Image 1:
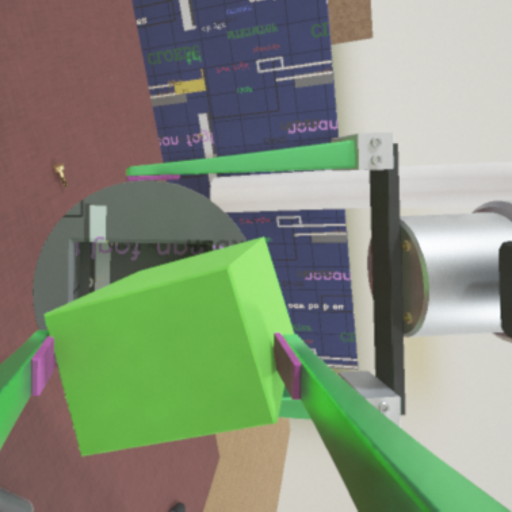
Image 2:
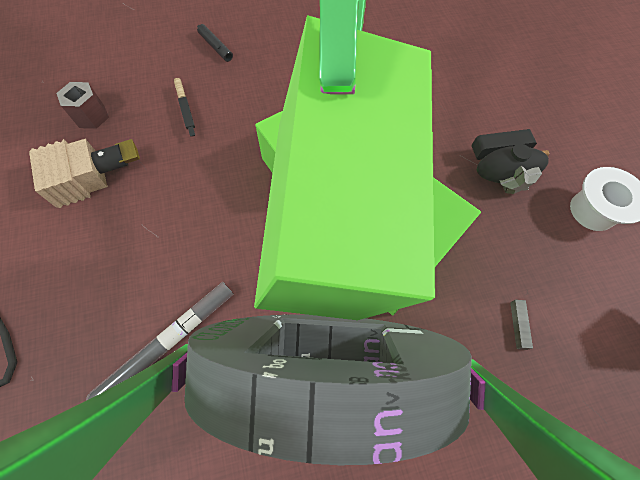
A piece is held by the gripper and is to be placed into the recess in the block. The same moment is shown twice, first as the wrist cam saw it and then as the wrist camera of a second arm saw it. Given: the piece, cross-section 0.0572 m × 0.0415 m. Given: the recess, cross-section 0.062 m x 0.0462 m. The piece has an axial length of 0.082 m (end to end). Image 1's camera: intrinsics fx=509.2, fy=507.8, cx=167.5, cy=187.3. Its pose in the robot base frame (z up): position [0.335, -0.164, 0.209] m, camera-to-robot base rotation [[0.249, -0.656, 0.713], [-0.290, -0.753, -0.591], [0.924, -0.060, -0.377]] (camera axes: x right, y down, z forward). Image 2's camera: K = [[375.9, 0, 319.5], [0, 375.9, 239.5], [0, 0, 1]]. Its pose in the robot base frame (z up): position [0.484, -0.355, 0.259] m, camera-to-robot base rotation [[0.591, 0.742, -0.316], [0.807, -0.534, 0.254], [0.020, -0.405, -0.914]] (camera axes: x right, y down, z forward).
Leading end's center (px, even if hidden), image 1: [213, 301]
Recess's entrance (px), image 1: [140, 293]
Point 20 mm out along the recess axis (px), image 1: [137, 304]
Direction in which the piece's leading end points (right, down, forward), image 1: [0.29, 0.00, 0.96]
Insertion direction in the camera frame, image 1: [0.00, -0.02, 1.00]
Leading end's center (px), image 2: [327, 305]
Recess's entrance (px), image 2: [328, 335]
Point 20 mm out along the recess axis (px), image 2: [331, 285]
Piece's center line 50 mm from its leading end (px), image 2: [338, 165]
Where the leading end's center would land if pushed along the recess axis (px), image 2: [325, 357]
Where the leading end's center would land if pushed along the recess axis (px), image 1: [210, 292]
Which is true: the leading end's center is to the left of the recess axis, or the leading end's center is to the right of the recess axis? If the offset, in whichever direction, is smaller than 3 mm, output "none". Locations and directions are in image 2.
none
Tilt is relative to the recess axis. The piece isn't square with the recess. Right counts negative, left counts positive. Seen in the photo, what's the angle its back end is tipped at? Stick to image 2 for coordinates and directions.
-2°
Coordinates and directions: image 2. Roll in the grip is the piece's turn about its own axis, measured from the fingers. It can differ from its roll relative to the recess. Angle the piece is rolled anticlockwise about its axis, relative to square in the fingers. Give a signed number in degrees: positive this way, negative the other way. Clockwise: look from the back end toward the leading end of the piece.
18
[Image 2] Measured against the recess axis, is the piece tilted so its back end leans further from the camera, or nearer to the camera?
Further
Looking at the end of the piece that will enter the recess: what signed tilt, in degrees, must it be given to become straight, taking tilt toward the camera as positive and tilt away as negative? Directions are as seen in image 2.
-17°
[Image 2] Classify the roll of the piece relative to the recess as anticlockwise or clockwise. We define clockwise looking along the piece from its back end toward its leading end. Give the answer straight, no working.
Anticlockwise
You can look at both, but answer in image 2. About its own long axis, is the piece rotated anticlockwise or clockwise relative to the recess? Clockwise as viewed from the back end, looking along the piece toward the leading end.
Anticlockwise
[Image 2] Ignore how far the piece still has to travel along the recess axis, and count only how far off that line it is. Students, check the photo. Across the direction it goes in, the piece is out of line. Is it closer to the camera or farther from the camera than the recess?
Closer
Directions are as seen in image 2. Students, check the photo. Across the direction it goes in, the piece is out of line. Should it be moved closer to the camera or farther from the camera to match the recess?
Farther
